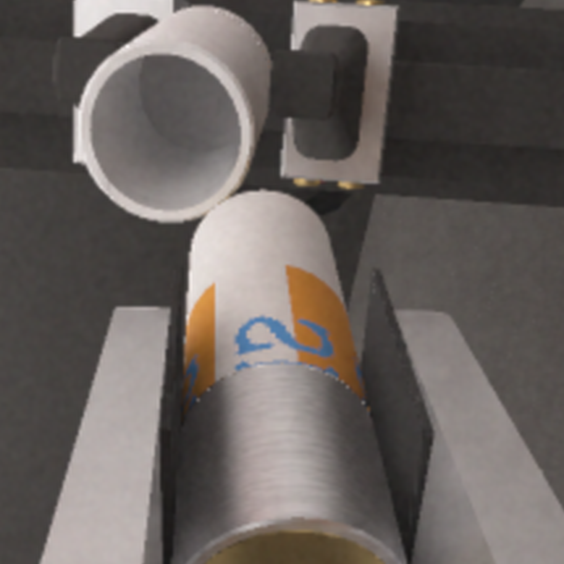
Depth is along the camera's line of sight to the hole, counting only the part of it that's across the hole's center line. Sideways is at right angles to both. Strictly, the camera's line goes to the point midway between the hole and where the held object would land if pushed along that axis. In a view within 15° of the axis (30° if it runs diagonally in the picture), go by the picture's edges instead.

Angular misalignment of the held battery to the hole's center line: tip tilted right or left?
Left

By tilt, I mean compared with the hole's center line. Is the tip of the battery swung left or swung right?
It's swung left.

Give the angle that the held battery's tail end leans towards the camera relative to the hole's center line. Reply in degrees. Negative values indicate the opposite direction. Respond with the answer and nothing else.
-2

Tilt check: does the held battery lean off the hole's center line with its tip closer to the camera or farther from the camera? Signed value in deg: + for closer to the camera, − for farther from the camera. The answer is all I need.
2

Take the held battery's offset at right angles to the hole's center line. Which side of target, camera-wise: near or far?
Far.

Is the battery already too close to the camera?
No

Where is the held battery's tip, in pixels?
(260, 257)

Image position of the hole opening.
(165, 135)

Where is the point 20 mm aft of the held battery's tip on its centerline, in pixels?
(269, 356)

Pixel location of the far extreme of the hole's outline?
(138, 204)

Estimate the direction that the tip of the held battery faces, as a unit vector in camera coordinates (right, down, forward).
[0.00, -0.57, 0.82]

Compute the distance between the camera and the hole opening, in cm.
10.0 cm

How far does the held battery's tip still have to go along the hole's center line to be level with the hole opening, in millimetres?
4.9 mm

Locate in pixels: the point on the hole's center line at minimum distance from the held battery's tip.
(156, 146)
